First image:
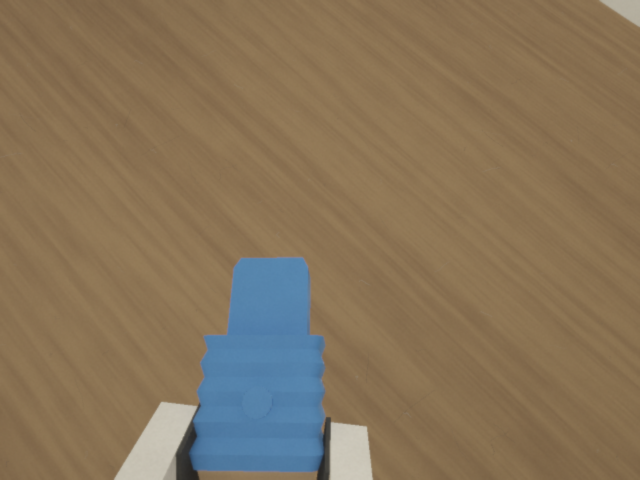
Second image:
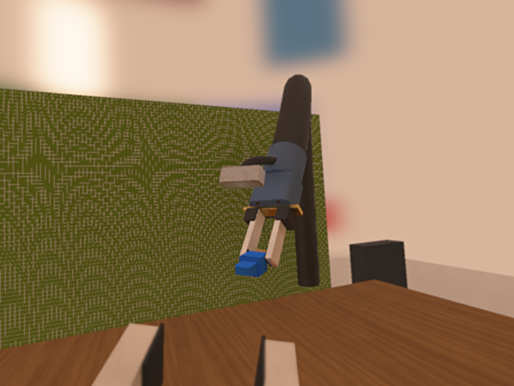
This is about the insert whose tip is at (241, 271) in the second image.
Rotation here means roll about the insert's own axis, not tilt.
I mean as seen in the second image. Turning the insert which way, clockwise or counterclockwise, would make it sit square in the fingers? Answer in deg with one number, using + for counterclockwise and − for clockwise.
5.1
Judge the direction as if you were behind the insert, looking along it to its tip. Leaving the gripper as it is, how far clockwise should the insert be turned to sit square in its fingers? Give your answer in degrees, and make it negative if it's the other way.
5.1
